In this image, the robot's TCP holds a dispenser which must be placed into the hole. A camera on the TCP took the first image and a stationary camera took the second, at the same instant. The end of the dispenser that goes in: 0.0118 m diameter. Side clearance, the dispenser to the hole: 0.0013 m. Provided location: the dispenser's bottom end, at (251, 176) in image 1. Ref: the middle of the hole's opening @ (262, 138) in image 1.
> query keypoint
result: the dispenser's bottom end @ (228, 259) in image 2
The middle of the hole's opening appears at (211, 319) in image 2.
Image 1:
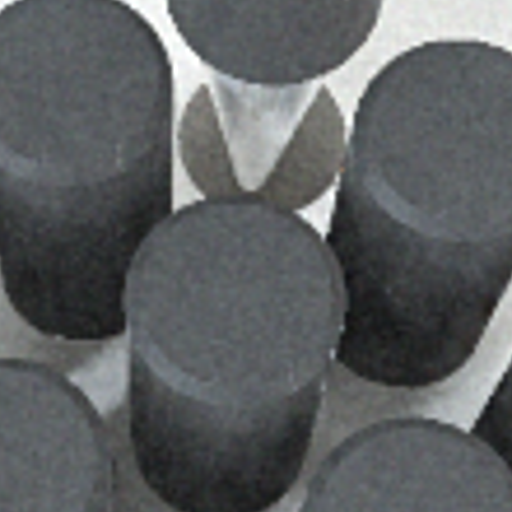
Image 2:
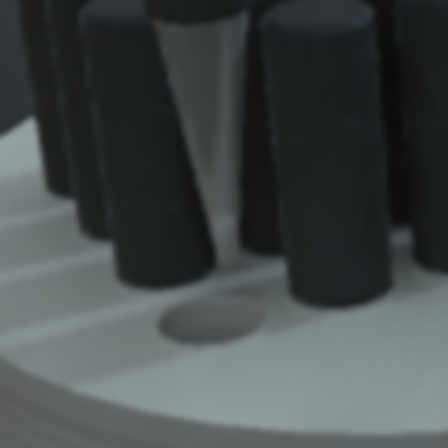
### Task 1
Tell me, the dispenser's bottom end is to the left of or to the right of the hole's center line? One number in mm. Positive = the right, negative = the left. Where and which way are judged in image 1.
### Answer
-0.5
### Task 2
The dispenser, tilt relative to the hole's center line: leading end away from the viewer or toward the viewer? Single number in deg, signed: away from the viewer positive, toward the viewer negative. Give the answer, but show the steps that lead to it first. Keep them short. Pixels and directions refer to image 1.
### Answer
Leading end at (251, 176)
30 mm back along its center line: (269, 21)
If it were straight, that would be at (269, 21)
The difference has a component of 0.0 px toward the viewer
At about 13.51 px/mm, that's 0.0 / 13.51 = 0.0 mm
Its top leans asin(0.0 / 30) = 0° that way
So: 0
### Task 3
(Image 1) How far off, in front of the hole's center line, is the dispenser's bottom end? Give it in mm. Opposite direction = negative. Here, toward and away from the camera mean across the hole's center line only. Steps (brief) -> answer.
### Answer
Image 1: leading end at (251, 176), hole at (262, 138)
Image 2: leading end at (228, 259), hole at (211, 319)
Let g be the gap along the axis, d the offset away from image 1's camera, and s the offset to the right in image 1
s ≈ -0.5 mm
In image 1 it looks -3.2 mm out along the axis: 0.37 g + 0.93 d = -3.2
In image 2 it looks 7.7 mm out along the axis: 0.89 g - 0.4 d + 0.2 s = 7.7
Solving: g = 6.1 mm, d = -5.9 mm
So: 5.9
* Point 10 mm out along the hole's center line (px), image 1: (268, 93)
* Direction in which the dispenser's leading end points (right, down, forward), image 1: [0.03, 0.29, 0.96]
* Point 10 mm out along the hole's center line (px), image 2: (203, 251)
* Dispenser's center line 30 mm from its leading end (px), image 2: (203, 45)
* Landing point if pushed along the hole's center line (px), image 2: (232, 300)
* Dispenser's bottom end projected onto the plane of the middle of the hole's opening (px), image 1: (248, 202)
